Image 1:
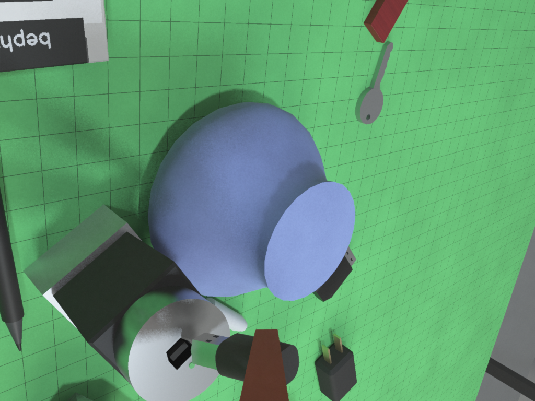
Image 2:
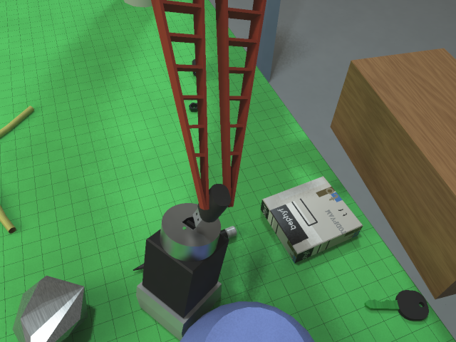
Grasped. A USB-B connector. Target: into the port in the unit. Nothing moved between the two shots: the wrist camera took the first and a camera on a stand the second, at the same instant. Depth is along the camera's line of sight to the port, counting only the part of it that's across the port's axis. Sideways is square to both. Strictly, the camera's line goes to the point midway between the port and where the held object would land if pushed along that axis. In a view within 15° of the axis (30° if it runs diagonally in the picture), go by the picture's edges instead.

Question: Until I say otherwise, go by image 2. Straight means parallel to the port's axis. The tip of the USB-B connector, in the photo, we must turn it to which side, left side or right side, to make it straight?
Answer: right

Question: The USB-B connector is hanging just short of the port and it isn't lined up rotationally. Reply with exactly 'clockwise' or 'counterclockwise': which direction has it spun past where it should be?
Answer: clockwise

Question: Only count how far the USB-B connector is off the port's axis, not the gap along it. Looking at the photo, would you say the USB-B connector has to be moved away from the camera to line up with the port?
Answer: Yes

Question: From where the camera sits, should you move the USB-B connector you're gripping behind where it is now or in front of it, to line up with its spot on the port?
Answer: Behind

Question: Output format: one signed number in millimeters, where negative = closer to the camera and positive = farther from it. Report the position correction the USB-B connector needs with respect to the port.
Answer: 2.5

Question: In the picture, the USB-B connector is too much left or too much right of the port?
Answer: Too much right

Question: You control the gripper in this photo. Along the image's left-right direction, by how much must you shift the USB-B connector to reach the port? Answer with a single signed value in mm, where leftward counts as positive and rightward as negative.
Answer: +4.4 mm

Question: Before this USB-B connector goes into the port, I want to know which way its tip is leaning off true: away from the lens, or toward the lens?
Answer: Away from the lens

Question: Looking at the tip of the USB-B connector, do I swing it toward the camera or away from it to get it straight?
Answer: Toward

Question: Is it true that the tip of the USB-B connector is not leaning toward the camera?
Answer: Yes
